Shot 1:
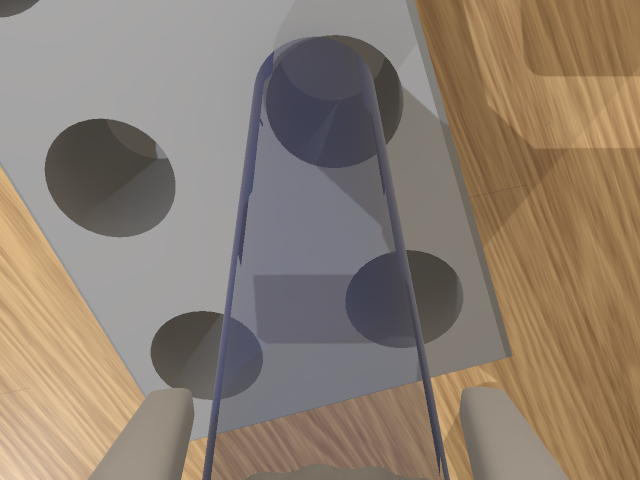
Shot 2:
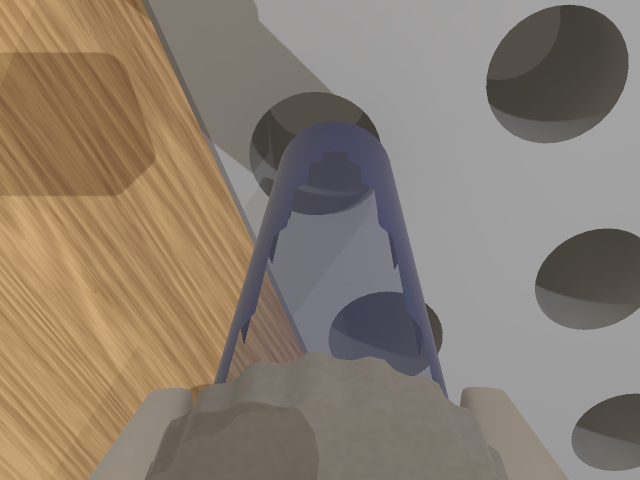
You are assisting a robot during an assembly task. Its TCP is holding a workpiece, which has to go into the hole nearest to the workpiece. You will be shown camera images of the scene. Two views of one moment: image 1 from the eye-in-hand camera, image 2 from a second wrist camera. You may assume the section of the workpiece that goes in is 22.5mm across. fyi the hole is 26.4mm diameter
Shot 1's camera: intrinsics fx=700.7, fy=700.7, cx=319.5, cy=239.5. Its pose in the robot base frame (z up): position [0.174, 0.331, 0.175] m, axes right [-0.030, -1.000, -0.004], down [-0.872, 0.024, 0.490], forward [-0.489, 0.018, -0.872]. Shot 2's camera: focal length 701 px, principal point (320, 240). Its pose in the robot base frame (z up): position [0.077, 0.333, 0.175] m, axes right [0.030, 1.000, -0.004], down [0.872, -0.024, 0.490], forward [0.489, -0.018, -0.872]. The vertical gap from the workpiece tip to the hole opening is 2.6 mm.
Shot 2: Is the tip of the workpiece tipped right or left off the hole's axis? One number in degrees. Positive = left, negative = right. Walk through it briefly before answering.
Tip at (334, 176)
50 mm back along its center line: (332, 284)
If it were straight, that would be at (340, 326)
The difference has a component of 8.1 px left
At about 7.45 px/mm, that's 8.1 / 7.45 = 1.1 mm
Its tail end leans asin(1.1 / 50) = 1° that way, so its tip points right
=> -1
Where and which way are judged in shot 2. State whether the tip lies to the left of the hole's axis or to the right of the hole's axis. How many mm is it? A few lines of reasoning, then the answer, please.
Tip at (334, 176), hole at (315, 156)
Gap along the axis ≈ 2.6 mm
Pushed straight in, it lands at (334, 170)
Its miss has a component of 19.1 px right
Scale that way ≈ 4.98 px/mm
Offset = 19.1 / 4.98 = 3.8 mm
=> right, 3.8 mm
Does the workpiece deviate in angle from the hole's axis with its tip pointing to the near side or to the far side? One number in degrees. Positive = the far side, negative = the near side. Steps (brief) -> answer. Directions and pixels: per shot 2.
If it were straight, the workpiece would be seen about 24° from end-on
It's seen about 17° from end-on
Its tail end leans 24 - 17 = 7° to the near side, so its tip points to the far side
=> 7
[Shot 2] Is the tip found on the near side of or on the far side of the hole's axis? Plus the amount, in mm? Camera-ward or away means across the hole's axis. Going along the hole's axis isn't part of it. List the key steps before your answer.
Shot 2: tip at (334, 176), hole at (315, 156)
Shot 1: tip at (314, 93), hole at (334, 104)
Let g be the gap along the axis, d the offset away from shot 2's camera, and s the offset to the right in shot 2
s ≈ 3.8 mm
In shot 2 it looks 3.8 mm out along the axis: 0.38 g + 0.92 d - 0.03 s = 3.8
In shot 1 it looks -2.3 mm out along the axis: 0.32 g - 0.95 d - 0.04 s = -2.3
Solving: g = 2.7 mm, d = 3.2 mm
=> far side, 3.2 mm
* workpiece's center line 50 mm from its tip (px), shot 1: (319, 260)
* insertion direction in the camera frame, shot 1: [0.00, -0.49, 0.87]
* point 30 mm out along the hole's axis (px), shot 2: (313, 227)
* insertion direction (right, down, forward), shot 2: [0.00, -0.49, 0.87]
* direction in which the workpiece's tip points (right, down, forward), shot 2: [0.03, -0.37, 0.93]
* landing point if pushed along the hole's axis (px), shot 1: (314, 89)
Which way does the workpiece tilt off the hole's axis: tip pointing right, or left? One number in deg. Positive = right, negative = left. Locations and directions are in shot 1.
-1
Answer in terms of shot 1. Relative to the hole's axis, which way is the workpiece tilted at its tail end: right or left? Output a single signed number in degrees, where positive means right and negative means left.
1
